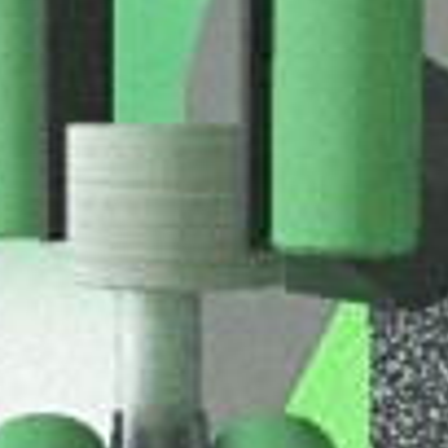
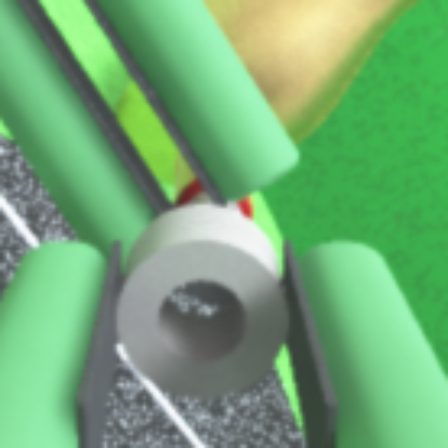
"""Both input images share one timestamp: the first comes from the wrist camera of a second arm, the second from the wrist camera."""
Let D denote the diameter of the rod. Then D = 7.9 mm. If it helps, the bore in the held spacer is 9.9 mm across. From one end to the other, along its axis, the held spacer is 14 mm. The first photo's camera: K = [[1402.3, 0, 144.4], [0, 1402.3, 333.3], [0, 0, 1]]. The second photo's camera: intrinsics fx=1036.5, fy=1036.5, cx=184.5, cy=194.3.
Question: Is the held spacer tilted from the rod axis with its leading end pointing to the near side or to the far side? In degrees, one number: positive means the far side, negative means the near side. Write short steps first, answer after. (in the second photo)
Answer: If it were straight, the held spacer would be seen about 20° from end-on
It's seen about 21° from end-on
Its back end leans 21 - 20 = 1° to the far side, so its leading end points to the near side
Answer: -1
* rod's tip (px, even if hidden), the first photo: [158, 282]
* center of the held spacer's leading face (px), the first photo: [176, 281]
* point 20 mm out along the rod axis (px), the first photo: [159, 54]
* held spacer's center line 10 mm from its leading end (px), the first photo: [177, 167]
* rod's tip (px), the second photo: [217, 277]
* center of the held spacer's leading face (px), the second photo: [202, 278]
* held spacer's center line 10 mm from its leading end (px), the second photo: [202, 309]
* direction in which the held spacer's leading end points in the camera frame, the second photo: [0.01, -0.28, 0.96]
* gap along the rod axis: 0.2 mm
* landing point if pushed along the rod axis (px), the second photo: [202, 277]
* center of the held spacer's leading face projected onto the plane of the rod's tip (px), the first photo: [176, 283]
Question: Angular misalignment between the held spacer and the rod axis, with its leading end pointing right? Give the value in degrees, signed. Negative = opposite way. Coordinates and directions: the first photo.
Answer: 0
